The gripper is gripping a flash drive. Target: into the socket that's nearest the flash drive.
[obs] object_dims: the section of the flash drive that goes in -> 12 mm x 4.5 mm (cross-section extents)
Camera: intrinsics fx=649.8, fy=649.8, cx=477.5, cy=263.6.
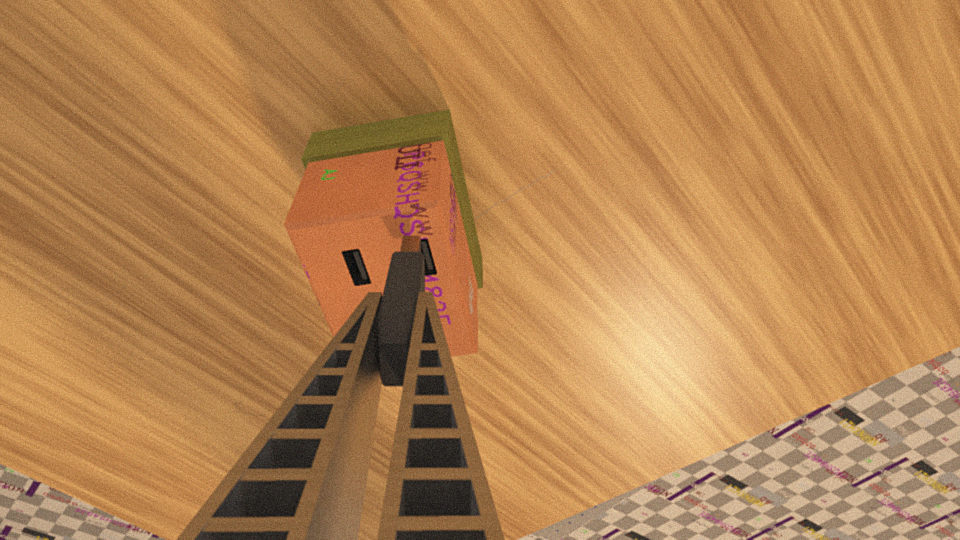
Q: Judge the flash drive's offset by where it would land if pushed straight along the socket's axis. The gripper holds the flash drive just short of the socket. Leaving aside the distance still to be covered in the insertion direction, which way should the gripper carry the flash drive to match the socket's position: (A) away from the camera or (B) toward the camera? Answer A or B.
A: A
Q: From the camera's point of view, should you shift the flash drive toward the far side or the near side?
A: The far side
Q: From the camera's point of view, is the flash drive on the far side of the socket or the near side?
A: The near side
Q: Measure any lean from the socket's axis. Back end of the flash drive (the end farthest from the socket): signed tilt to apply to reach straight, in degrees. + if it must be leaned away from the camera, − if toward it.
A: 12°
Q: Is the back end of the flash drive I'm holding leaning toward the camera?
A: Yes.
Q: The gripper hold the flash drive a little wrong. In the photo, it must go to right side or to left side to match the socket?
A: Right side
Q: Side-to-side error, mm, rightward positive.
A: -3.0 mm
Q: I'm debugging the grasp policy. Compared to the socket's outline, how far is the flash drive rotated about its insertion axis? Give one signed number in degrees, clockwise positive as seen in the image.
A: 11°
